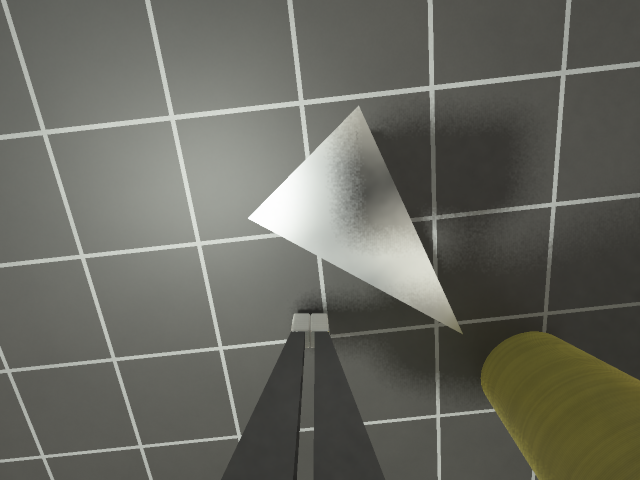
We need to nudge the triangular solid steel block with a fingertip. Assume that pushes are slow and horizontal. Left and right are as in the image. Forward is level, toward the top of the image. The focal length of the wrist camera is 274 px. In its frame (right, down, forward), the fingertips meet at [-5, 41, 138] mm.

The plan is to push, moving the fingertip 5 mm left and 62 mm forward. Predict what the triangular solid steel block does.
It slides, and turns clockwise by about 25° (seen from above).
